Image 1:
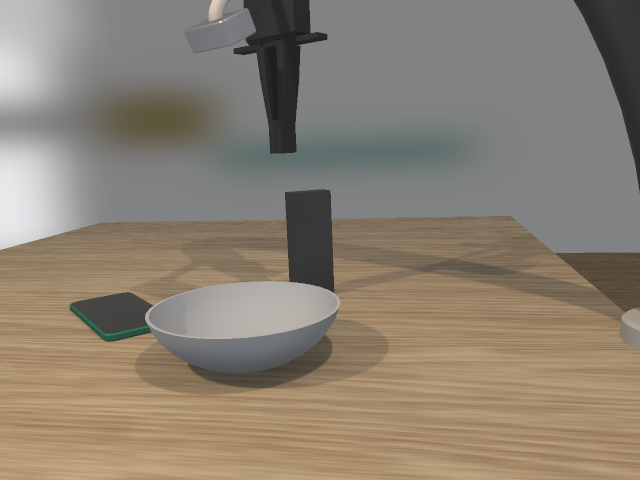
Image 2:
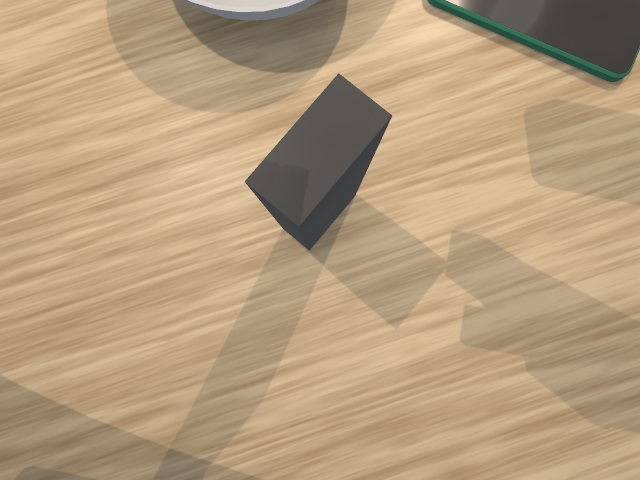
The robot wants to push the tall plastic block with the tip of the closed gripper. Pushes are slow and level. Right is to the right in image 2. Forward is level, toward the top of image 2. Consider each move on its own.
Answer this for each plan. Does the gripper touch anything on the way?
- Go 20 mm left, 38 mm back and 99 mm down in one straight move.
Yes
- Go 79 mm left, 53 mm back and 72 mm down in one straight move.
No
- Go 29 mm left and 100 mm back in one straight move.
No
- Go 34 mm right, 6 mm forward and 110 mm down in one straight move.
No
